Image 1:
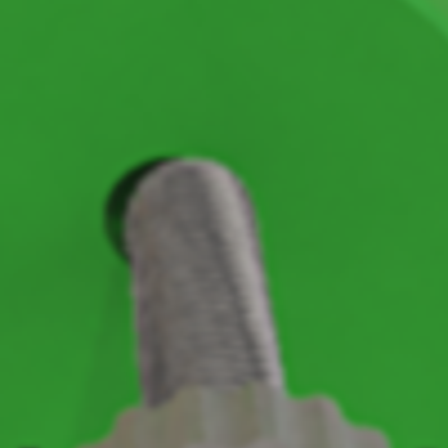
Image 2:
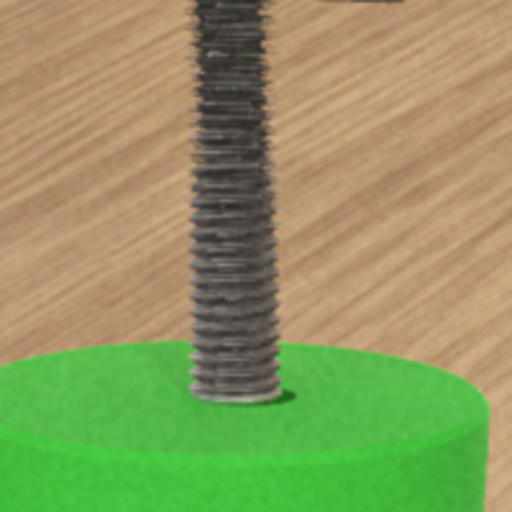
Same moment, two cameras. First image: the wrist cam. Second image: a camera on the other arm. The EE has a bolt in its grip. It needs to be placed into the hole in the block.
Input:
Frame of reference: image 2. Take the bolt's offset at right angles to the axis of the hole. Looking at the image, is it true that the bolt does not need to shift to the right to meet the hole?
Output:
No

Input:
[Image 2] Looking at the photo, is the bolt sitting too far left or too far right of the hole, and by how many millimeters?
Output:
Too far left, 1.1 mm

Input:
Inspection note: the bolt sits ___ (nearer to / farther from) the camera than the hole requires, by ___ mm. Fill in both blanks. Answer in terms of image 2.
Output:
Nearer to, 0.9 mm

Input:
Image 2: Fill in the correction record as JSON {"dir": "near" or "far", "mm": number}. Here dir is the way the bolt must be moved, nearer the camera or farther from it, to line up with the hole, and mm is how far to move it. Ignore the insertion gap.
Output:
{"dir": "far", "mm": 0.9}

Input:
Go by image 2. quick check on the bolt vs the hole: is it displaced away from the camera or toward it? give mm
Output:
toward the camera, 0.9 mm
